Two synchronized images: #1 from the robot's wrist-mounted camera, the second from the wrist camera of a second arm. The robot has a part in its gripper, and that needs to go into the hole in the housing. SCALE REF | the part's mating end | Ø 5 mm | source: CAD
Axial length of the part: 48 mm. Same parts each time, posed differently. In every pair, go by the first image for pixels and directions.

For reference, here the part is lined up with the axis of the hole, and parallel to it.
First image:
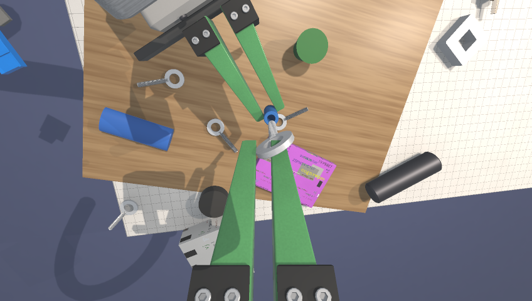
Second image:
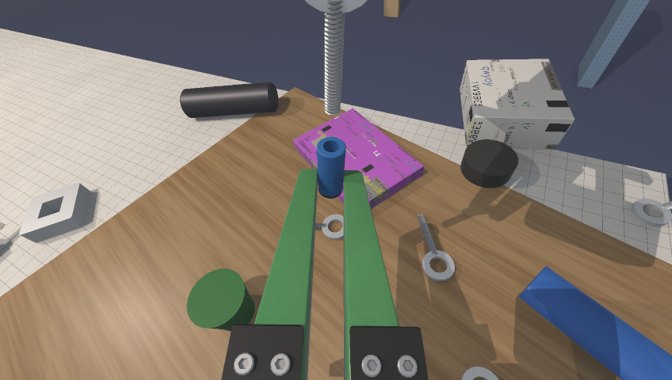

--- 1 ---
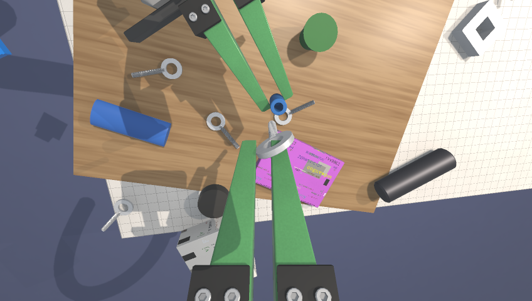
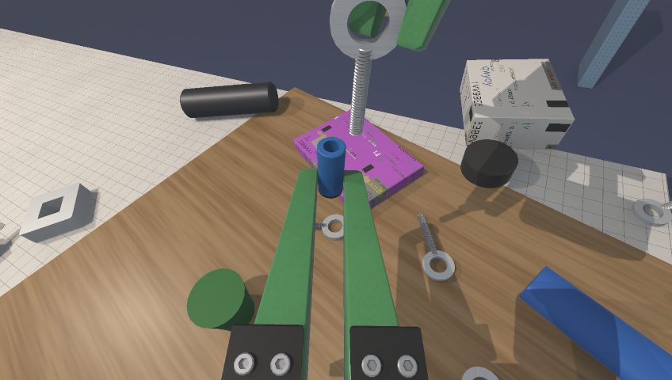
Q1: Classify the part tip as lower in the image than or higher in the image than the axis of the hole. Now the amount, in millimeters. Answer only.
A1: Lower, 10.6 mm
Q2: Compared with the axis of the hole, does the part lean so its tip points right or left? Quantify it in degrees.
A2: 0°
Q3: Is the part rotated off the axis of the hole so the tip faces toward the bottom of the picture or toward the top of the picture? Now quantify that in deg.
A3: 0°

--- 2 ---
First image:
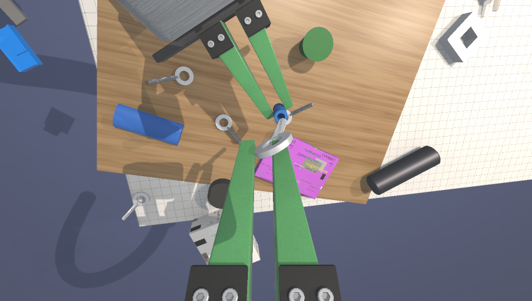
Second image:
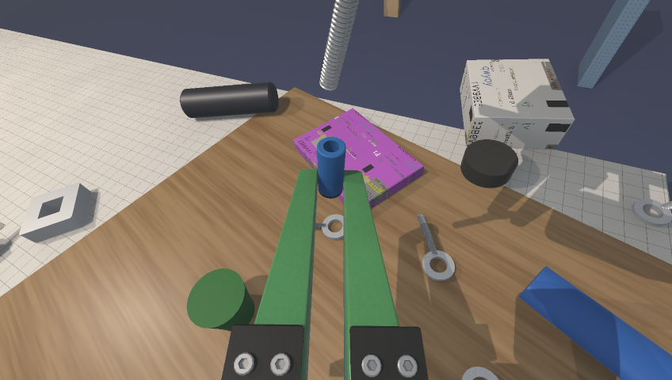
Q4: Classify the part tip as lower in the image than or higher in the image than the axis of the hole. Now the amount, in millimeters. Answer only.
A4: Higher, 4.1 mm
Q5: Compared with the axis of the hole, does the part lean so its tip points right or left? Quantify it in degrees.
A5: Right, 11°
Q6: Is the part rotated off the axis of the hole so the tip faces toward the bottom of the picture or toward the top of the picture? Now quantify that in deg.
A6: Up, 1°

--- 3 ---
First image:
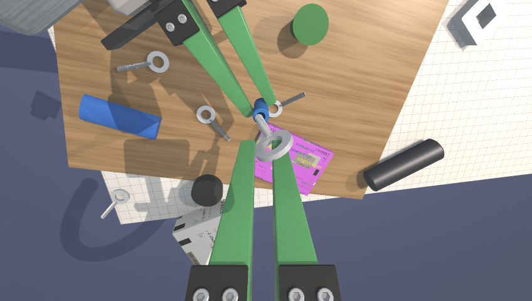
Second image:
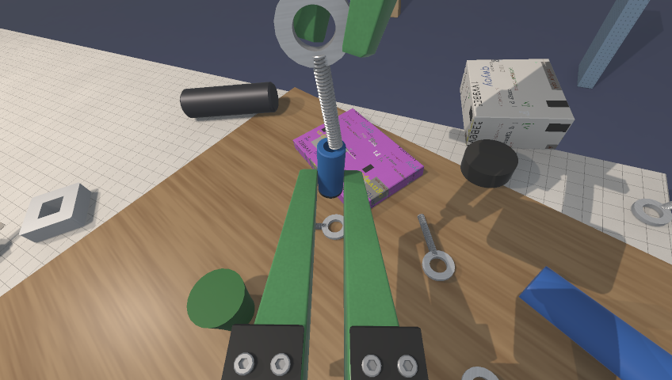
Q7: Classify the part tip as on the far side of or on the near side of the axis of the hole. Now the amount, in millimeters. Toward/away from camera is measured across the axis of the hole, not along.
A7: Far side, 0.6 mm
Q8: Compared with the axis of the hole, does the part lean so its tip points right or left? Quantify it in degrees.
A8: Left, 12°
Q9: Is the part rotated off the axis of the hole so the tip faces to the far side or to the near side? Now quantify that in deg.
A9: 0°
